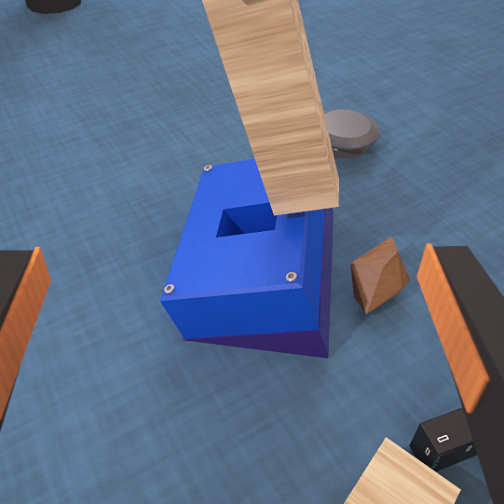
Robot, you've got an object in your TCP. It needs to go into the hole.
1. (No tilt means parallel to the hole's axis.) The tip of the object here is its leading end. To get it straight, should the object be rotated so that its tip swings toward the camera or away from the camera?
Away from the camera

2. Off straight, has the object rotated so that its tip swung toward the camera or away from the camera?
Toward the camera

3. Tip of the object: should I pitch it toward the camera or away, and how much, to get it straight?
Away, 2°

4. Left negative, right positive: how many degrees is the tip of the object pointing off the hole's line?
-2°

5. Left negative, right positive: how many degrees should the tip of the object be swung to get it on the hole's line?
2°

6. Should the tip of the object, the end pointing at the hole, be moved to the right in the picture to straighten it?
Yes

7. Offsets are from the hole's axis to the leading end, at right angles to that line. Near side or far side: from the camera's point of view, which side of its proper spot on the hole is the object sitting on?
Near side

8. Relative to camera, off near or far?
Near

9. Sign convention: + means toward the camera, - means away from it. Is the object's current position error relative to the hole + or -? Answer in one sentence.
The error is +.

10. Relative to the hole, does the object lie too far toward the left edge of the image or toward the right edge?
It lies too far toward the right edge.
